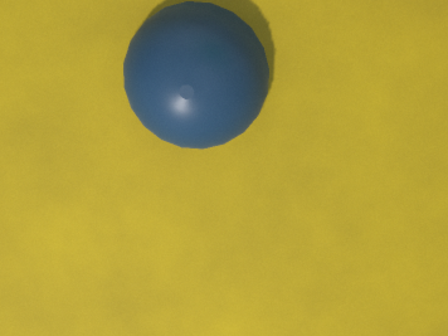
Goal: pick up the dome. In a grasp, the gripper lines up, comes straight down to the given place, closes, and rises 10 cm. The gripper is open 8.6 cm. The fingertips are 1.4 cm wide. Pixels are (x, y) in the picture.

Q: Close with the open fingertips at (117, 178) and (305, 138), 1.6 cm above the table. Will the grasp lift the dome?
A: No.
